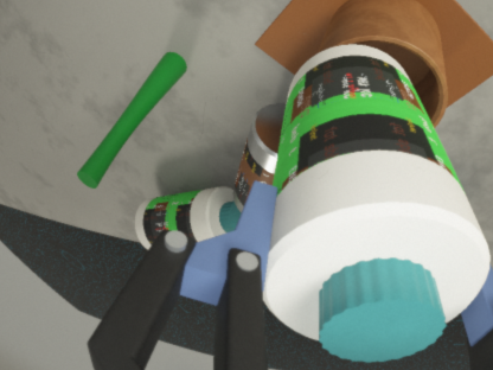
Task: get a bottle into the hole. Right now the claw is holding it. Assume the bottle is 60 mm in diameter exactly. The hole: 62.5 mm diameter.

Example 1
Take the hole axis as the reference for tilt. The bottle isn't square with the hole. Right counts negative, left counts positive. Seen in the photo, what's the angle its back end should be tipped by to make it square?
9.6°

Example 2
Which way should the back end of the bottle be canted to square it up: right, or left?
It should be canted left.

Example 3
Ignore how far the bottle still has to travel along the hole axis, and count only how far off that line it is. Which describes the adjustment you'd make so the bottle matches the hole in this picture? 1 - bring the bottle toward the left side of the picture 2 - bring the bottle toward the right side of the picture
2

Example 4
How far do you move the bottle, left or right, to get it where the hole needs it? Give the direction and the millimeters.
12.3 mm right

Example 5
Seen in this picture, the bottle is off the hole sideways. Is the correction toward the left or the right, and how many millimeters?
Toward the right, 12.3 mm

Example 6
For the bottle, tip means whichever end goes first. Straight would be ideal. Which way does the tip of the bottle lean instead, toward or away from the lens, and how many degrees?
Away from the lens, 12.9°

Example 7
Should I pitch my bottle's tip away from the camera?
No.

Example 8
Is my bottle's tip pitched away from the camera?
Yes.

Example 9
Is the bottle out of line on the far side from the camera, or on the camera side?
On the camera side, 2.3 mm.

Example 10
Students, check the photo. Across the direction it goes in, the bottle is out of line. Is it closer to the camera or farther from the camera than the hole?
Closer
